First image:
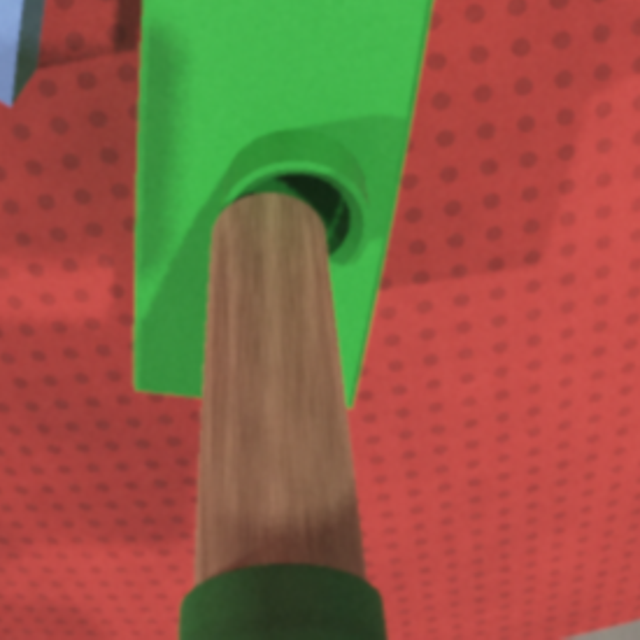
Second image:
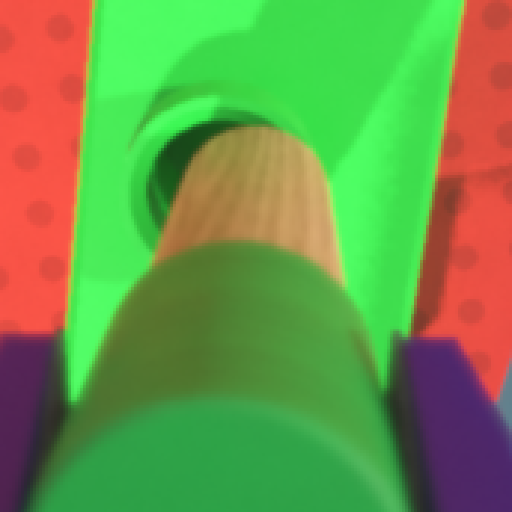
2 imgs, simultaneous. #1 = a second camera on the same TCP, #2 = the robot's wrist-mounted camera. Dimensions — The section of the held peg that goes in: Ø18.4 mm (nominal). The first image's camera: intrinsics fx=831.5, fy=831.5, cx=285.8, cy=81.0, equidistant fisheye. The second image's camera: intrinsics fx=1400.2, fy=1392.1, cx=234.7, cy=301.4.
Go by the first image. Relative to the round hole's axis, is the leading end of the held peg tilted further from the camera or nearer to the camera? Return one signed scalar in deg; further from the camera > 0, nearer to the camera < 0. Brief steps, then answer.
If it were straight, the held peg would be seen about 34° from end-on
It's seen about 37° from end-on
Its tail end leans 37 - 34 = 3° further from the camera, so its leading end points nearer to the camera
So: -3

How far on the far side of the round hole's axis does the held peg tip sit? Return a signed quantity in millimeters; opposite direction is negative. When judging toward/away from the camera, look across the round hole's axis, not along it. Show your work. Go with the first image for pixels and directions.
The first image: leading end at [268, 239], round hole at [295, 228]
The second image: leading end at [255, 201], round hole at [220, 196]
Let g be the gap along the axis, d the offset away from the first image's camera, and s the offset to the right in the first image
s ≈ -4.3 mm
In the first image it looks 1.8 mm out along the axis: 0.55 g + 0.84 d + 0.02 s = 1.8
In the second image it looks 0.4 mm out along the axis: 0.25 g - 0.97 d + 0.03 s = 0.4
Solving: g = 3.1 mm, d = 0.2 mm
So: 0.2

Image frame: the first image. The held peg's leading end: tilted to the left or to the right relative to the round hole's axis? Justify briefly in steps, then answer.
Leading end at [268, 239]
50 mm back along its center line: [277, 496]
If it were straight, that would be at [262, 481]
The difference has a component of 15.0 px to the right
At about 8.74 px/mm, that's 15.0 / 8.74 = 1.7 mm
Its tail end leans asin(1.7 / 50) = 2° that way, so its leading end points to the left
So: left
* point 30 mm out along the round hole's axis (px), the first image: [297, 349]
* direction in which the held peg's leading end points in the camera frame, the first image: [-0.04, -0.45, 0.89]
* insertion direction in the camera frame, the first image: [0.00, -0.39, 0.92]
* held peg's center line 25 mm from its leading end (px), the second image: [250, 249]
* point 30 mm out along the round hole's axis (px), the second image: [216, 269]
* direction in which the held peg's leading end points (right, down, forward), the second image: [0.03, -0.27, 0.96]
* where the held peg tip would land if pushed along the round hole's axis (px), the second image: [255, 194]
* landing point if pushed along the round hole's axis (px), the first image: [268, 229]
